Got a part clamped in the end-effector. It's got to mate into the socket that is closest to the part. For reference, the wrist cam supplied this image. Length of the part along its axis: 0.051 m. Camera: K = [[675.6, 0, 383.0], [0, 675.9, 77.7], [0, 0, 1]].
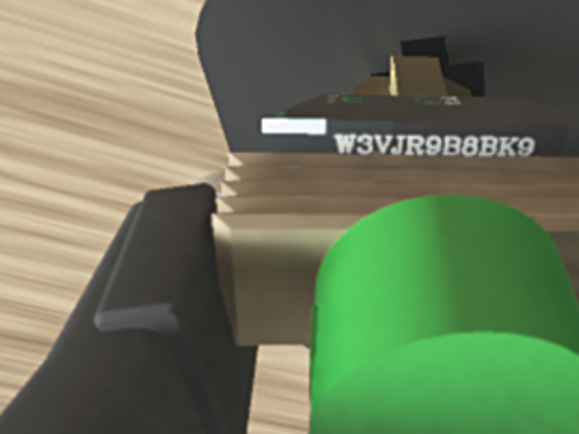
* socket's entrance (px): (428, 86)
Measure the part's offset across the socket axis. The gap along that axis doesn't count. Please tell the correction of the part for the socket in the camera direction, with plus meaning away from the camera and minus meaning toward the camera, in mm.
+0.6 mm
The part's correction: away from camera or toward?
Away from the camera.
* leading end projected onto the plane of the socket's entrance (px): (407, 84)
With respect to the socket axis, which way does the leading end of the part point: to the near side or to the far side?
far side
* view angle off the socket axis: 34.9°
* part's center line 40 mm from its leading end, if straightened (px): (428, 344)
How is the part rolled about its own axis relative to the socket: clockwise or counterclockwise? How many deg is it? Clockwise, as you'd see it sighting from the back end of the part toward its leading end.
clockwise, 10.4°
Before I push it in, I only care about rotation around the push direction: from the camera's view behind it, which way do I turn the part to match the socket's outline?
Counterclockwise
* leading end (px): (407, 88)
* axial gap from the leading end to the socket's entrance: 1.1 mm
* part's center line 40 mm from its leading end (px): (444, 319)
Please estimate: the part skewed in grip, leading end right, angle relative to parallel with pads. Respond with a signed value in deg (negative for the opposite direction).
0.0
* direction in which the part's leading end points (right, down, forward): [-0.05, -0.49, 0.87]
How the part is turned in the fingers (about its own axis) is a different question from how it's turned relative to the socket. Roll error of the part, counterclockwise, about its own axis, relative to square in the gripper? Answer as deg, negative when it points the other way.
-10.4
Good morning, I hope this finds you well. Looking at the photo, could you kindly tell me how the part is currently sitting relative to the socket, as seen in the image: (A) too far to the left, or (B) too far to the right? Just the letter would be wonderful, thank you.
A
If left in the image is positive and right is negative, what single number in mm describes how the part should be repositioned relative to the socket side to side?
-2.9 mm
